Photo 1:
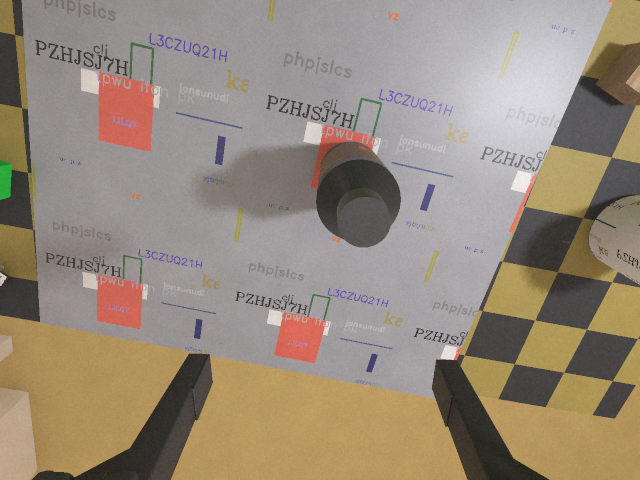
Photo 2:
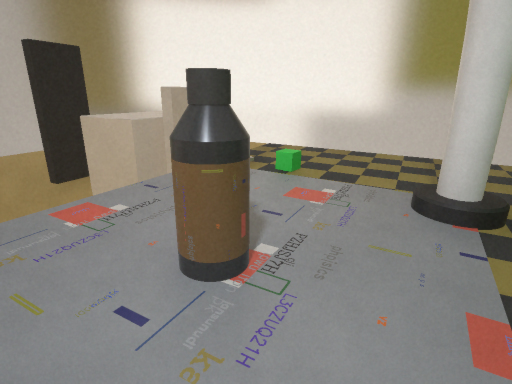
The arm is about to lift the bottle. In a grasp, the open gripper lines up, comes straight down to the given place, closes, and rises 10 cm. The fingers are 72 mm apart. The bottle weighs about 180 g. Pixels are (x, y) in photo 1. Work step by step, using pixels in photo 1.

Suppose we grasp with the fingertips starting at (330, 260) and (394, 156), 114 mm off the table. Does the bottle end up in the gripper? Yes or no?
Way in: clear.
The fingers overlap it by 23 mm from their tips.
Width at the pads: 28 mm
Once gripped, the pads press on it about 15° from head-on.
Weight: about 180 g
Center of mass: (354, 188), 0 mm horizontally from the middle of where it's gripped
The pads can hold that.
Answer: Yes
